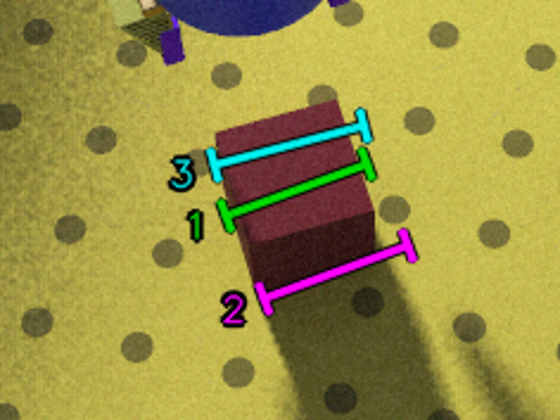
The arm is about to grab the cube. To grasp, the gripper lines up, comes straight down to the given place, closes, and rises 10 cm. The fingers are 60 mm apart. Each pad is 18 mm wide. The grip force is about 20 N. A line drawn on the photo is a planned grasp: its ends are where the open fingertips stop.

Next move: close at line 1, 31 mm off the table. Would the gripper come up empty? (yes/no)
no
